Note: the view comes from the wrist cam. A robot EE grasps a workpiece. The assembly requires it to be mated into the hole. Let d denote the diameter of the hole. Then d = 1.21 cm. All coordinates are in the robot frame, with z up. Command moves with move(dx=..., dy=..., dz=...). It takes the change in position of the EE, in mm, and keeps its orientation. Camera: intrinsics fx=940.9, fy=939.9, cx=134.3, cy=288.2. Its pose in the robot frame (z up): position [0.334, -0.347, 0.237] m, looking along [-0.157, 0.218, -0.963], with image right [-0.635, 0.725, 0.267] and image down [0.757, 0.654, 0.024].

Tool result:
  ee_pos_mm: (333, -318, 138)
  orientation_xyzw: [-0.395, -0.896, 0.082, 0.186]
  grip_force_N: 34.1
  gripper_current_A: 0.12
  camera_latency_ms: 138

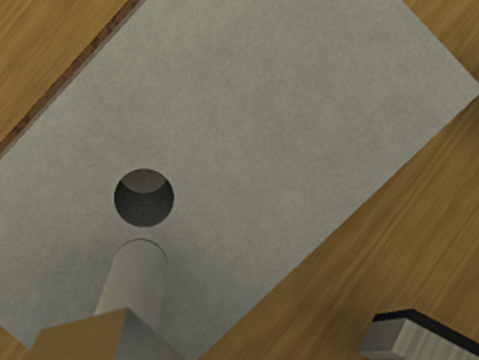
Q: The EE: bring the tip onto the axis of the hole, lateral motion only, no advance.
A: move(dx=-4, dy=-3, dz=2)
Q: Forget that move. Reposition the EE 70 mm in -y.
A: move(dx=0, dy=-70, dz=0)
